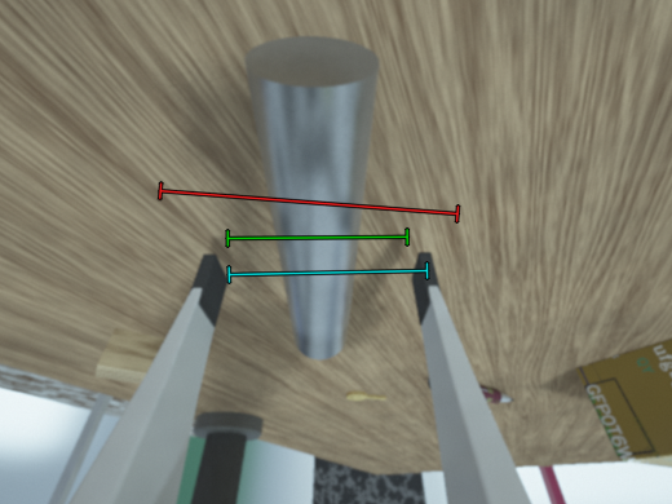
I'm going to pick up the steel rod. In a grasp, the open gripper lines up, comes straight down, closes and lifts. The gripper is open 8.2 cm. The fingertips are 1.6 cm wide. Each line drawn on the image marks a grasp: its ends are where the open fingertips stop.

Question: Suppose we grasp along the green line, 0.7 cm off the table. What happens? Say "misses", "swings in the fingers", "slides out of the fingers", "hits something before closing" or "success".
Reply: success
